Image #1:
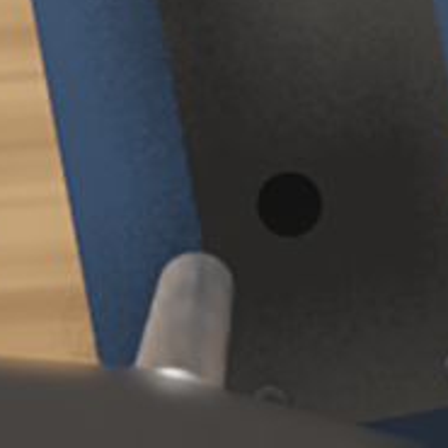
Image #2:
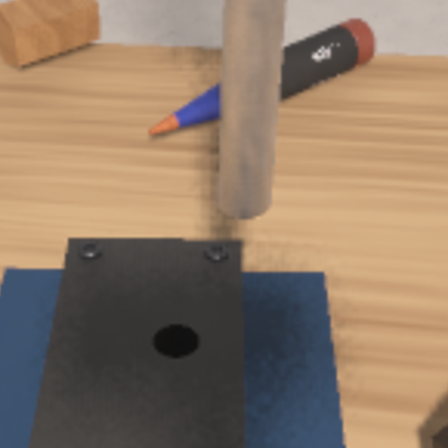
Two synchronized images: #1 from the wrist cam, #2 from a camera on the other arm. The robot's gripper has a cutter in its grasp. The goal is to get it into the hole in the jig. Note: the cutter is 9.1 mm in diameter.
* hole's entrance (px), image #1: (289, 204)
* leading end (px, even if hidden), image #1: (196, 288)
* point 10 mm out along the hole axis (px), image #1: (290, 220)
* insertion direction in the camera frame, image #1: [0.00, 0.00, 1.00]
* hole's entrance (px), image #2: (176, 340)
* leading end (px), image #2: (244, 206)
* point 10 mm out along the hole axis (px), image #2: (175, 303)
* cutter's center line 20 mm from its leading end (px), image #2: (249, 104)
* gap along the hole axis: 32 mm
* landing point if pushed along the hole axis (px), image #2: (237, 338)
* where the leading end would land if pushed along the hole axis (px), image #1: (208, 228)
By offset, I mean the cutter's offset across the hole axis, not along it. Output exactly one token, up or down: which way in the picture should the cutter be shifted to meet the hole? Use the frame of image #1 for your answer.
up
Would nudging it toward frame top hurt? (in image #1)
No
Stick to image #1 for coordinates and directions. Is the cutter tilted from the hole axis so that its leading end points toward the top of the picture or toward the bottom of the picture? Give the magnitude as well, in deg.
0.0°
